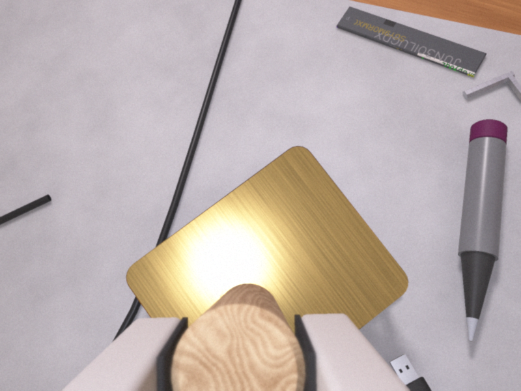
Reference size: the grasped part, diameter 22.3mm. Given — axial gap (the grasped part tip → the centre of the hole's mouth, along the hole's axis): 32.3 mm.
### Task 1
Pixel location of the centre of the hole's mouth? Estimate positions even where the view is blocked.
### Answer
(247,306)
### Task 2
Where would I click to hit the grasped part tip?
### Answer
(247,314)
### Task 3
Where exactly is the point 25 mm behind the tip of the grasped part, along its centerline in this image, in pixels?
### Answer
(246,323)
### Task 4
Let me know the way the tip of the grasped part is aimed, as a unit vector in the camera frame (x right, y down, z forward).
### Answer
[-0.01, 0.14, 0.99]
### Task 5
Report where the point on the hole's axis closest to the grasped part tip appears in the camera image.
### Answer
(245,314)
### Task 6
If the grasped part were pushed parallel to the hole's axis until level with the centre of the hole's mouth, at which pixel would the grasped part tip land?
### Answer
(249,306)
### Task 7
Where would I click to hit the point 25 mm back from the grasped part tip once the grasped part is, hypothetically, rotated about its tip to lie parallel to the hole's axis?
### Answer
(246,323)
